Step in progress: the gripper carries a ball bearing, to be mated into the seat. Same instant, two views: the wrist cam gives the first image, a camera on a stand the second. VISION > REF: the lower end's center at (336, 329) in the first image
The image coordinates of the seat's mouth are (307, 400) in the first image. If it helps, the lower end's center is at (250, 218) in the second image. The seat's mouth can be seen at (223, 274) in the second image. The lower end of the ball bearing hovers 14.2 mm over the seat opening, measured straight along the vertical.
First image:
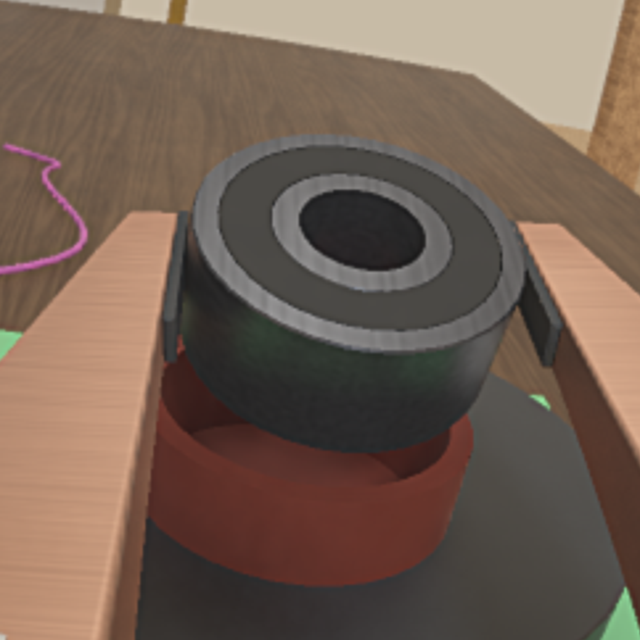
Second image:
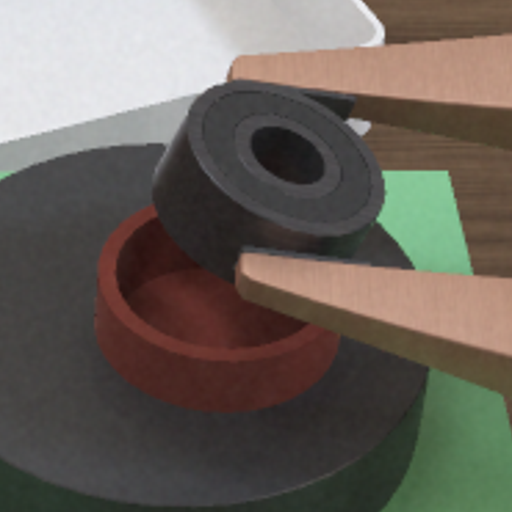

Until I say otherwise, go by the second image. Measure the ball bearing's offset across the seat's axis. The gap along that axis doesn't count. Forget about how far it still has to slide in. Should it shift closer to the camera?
Yes

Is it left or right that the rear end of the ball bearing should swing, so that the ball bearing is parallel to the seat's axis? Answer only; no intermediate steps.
left

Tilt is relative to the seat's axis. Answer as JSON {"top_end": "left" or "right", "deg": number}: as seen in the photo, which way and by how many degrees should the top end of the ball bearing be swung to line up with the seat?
{"top_end": "left", "deg": 19}
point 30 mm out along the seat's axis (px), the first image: (348, 210)
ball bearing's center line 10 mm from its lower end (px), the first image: (350, 275)
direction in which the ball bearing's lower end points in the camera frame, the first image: [-0.17, 0.78, 0.60]
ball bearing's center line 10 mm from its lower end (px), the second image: (271, 183)
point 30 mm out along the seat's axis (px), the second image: (235, 160)
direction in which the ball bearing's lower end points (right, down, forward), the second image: [-0.44, 0.73, 0.52]
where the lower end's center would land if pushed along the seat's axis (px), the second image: (244, 270)
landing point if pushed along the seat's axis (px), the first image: (316, 417)

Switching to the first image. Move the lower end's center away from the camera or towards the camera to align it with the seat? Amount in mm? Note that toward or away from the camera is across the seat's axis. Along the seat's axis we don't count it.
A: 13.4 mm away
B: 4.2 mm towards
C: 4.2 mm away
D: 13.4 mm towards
C

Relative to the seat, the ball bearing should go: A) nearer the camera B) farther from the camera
B
